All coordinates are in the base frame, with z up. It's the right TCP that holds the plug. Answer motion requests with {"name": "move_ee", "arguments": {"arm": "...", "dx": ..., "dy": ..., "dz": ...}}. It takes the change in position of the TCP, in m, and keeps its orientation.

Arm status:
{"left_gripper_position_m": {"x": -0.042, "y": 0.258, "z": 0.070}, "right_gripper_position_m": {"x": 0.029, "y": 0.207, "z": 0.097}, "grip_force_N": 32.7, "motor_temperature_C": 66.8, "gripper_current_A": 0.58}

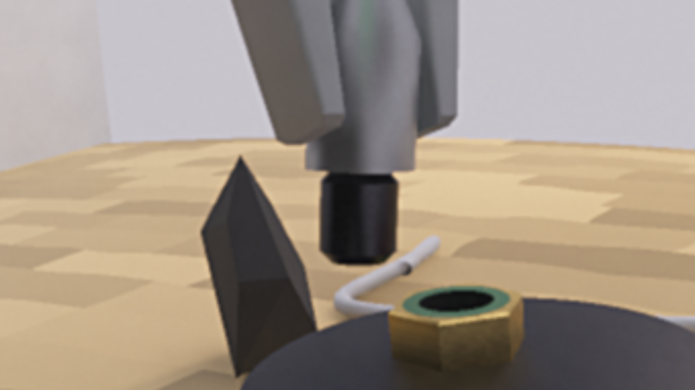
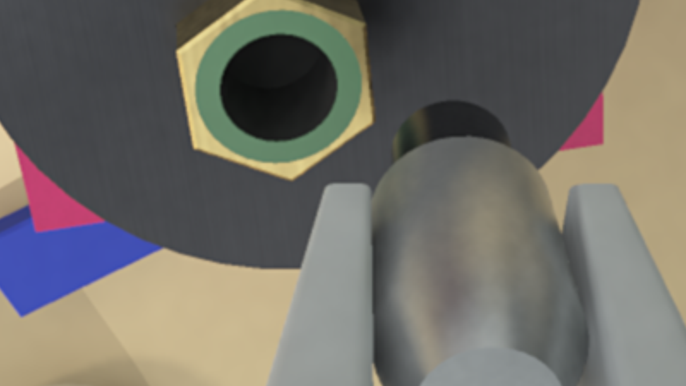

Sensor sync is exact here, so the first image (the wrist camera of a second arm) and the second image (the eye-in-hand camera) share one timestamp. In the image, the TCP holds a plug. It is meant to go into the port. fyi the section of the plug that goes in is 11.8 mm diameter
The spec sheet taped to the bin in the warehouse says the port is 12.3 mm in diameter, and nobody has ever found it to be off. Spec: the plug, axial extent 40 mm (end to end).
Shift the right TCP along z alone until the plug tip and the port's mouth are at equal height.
{"name": "move_ee", "arguments": {"arm": "right", "dx": 0.000, "dy": 0.000, "dz": -0.010}}
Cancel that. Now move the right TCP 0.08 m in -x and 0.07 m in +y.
{"name": "move_ee", "arguments": {"arm": "right", "dx": -0.080, "dy": 0.070, "dz": 0.000}}
